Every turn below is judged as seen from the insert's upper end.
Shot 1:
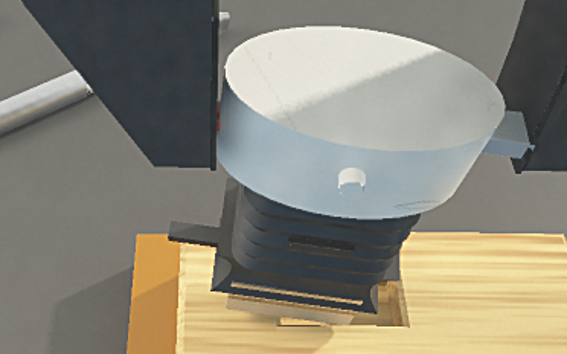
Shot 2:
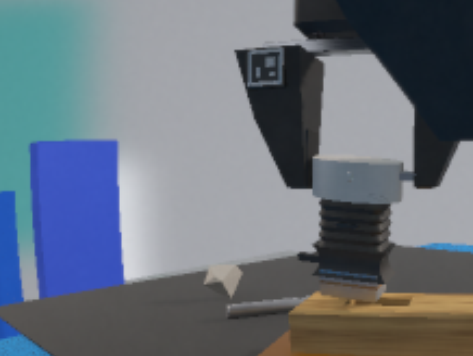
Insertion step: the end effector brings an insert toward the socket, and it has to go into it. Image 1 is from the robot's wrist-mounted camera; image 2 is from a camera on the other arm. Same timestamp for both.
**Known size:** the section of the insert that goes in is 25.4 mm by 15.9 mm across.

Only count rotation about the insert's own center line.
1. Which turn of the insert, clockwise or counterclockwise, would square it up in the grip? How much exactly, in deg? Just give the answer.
counterclockwise, 6 deg
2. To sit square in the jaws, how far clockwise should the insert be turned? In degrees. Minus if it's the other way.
-6
